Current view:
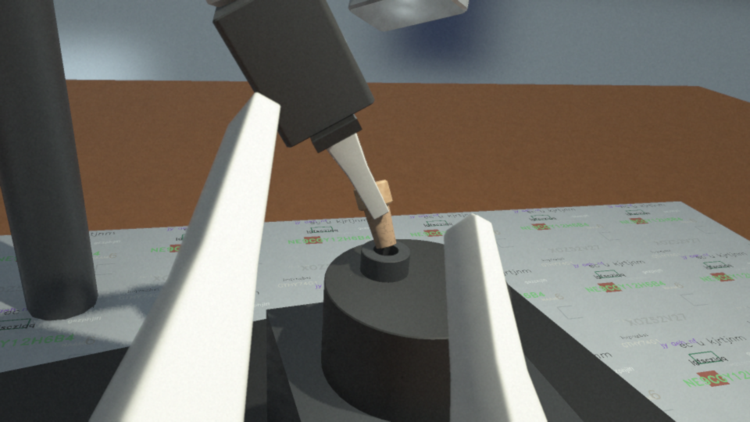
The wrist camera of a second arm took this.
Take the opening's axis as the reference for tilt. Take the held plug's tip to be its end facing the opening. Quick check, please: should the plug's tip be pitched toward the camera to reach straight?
No
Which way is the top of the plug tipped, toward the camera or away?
away
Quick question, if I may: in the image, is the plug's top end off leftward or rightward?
It is off 20° leftward.
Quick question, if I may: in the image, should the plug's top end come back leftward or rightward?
It should come back 20° rightward.
